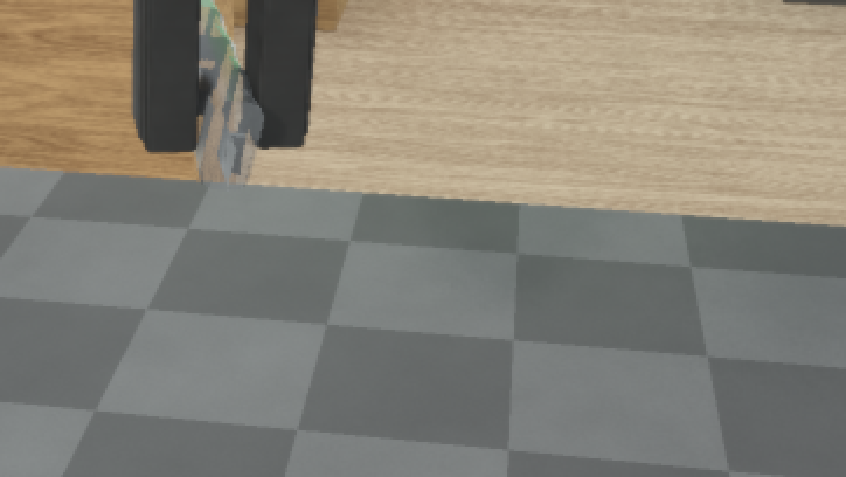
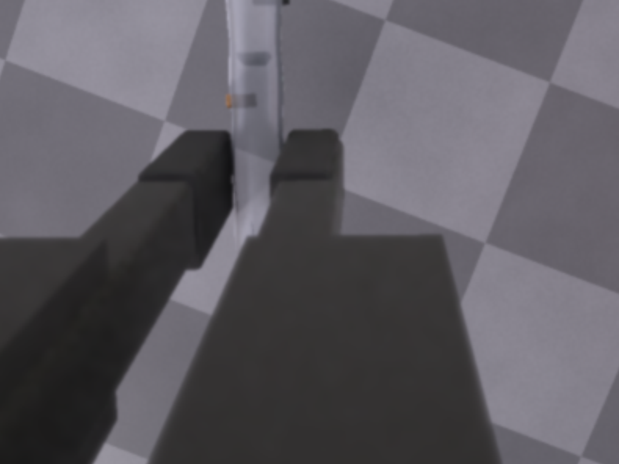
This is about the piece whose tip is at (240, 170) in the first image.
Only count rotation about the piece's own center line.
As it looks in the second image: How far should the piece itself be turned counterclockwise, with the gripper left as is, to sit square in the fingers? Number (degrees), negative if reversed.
-10

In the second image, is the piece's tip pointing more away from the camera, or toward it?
Away

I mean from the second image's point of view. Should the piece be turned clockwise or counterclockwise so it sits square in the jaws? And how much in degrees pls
10° clockwise

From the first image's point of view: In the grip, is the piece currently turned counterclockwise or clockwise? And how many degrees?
10° clockwise
